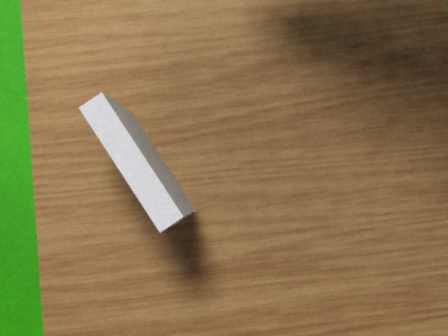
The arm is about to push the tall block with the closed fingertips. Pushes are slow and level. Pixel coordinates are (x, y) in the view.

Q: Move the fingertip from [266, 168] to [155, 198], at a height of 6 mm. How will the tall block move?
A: It slides, and turns clockwise by about 35° (seen from above).
